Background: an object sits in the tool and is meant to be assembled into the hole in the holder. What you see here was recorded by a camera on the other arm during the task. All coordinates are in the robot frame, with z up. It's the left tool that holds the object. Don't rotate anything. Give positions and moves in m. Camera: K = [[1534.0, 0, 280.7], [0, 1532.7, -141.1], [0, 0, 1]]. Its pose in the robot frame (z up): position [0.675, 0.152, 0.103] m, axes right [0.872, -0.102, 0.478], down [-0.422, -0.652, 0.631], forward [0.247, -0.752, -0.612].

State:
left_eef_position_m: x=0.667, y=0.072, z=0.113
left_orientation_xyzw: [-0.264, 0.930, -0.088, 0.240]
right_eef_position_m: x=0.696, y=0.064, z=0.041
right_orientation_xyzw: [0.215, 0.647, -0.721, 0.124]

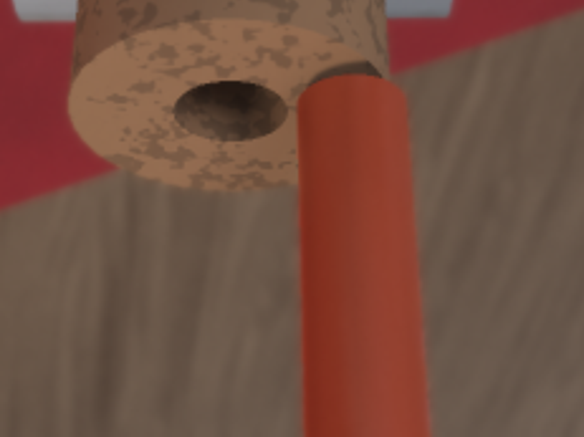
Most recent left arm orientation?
[-0.264, 0.930, -0.088, 0.240]
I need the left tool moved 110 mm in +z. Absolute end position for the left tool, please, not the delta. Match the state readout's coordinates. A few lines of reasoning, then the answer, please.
Now at x=0.667, y=0.072, z=0.113
Move by x=0.000, y=0.000, z=0.110
x: 0.667 + 0.000 = 0.667
y: 0.072 + 0.000 = 0.072
z: 0.113 + 0.110 = 0.223
Answer: x=0.667, y=0.072, z=0.223
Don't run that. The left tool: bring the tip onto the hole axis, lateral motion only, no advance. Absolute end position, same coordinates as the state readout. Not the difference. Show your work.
Now at x=0.667, y=0.072, z=0.113
Move by x=-0.007, y=-0.001, z=-0.004
x: 0.667 - 0.007 = 0.660
y: 0.072 - 0.001 = 0.071
z: 0.113 - 0.004 = 0.109
Answer: x=0.660, y=0.071, z=0.109
